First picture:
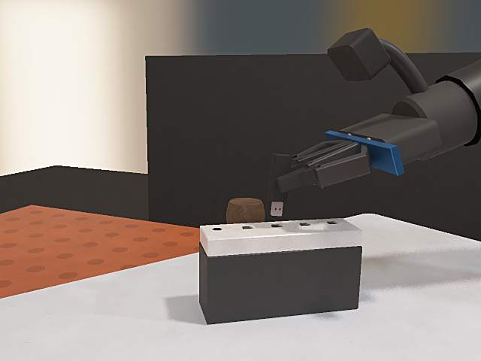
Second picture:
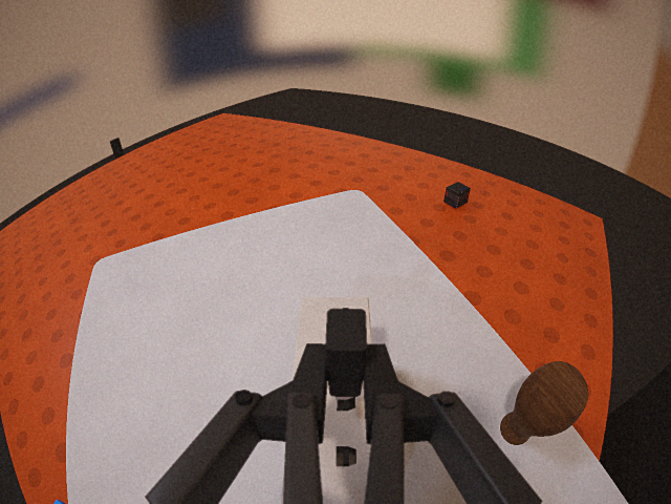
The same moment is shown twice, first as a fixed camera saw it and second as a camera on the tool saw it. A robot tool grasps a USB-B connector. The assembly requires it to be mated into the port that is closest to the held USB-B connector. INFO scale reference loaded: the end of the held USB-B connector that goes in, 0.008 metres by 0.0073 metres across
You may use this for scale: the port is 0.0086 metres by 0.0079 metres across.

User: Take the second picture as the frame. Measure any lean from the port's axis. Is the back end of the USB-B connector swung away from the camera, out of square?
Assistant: No

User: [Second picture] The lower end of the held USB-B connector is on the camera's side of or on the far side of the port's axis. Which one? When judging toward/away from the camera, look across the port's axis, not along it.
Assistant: far side

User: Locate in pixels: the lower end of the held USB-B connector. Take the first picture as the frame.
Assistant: (275, 214)

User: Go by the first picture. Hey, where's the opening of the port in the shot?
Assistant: (276, 225)

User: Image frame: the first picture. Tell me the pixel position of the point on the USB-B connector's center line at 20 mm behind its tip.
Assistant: (278, 190)

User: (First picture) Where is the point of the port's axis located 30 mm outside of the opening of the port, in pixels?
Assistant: (277, 189)

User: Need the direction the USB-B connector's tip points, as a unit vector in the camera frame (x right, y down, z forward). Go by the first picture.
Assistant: [-0.09, 0.98, 0.17]

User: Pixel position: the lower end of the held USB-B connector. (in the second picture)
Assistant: (345, 390)

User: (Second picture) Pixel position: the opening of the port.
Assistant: (346, 401)

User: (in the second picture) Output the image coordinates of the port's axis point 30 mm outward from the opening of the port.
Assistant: (346, 369)

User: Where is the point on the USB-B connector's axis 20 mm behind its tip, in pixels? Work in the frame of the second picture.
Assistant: (345, 371)

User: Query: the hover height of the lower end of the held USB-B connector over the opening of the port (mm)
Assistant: 9.4

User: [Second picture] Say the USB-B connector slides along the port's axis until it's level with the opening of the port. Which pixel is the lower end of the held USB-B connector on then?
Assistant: (344, 399)

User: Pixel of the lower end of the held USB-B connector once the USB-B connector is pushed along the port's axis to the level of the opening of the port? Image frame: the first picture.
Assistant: (275, 226)
